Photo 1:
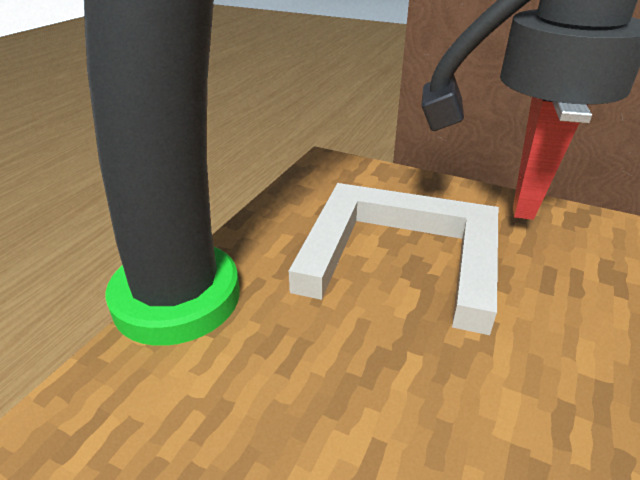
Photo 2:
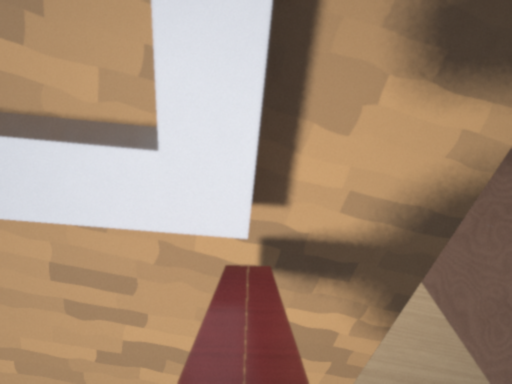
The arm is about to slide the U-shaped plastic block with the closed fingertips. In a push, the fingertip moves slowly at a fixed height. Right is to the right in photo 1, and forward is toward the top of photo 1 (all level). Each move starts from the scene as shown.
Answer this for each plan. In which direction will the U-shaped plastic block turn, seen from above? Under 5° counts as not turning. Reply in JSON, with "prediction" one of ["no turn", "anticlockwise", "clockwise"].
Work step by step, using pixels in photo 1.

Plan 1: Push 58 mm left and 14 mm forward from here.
Center of mass: [404, 237]
Path: [522, 215] to [450, 206]
Looking along the push, its line passes 48 mm right of the center of mass.
Pushing on the right turns it counterclockwise.
Answer: {"prediction": "anticlockwise"}

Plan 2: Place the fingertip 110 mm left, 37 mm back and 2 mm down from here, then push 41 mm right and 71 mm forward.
Center of mass: [404, 237]
Path: [398, 242] to [432, 195]
The line of the push goes through the center of mass.
That leaves almost no lever to turn it.
Answer: {"prediction": "no turn"}

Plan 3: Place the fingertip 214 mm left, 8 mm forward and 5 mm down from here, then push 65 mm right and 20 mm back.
Center of mass: [404, 237]
Path: [271, 215] to [346, 228]
Looking along the push, its line passes 2 mm right of the center of mass.
That leaves almost no lever to turn it.
Answer: {"prediction": "no turn"}

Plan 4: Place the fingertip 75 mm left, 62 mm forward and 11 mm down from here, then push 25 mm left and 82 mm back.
Center of mass: [404, 237]
Path: [420, 189] to [406, 239]
Looking along the push, its line passes 2 mm left of the center of mass.
That leaves almost no lever to turn it.
Answer: {"prediction": "no turn"}

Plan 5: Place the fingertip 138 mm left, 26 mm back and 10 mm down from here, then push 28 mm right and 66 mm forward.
Center of mass: [404, 237]
Path: [361, 243] to [387, 201]
Looking along the push, its line passes 31 mm left of the center of mass.
Pushing on the left turns it clockwise.
Answer: {"prediction": "clockwise"}
